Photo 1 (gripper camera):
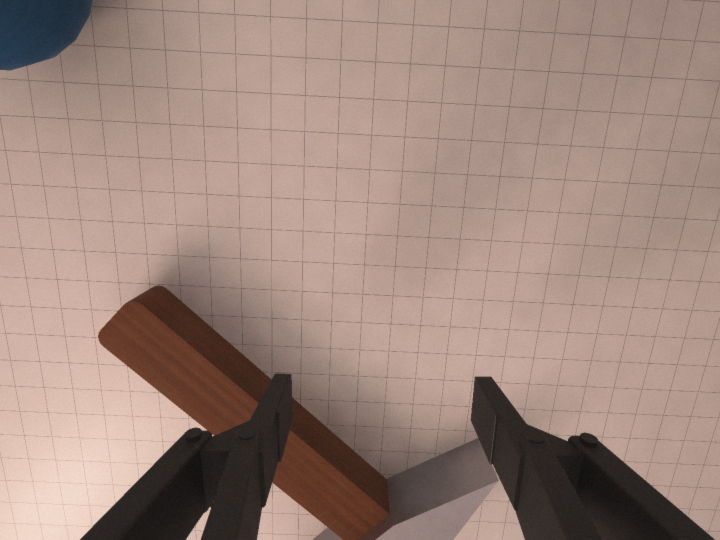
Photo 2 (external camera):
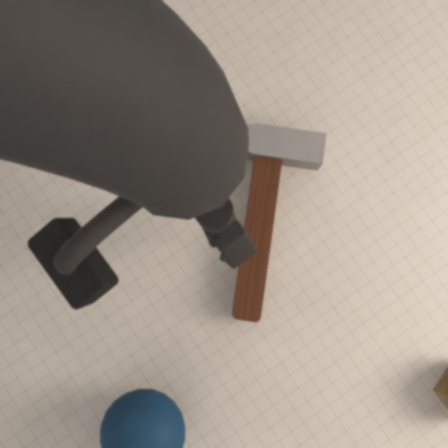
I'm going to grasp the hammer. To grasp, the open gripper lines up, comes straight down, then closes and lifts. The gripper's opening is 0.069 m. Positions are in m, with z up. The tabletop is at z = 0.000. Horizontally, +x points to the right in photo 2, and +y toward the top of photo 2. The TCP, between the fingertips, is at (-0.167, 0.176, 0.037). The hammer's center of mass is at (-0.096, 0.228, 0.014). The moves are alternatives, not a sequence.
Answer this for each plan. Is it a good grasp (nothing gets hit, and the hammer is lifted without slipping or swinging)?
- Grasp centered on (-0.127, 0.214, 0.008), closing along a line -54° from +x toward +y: No
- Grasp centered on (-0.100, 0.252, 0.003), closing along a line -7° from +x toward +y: No
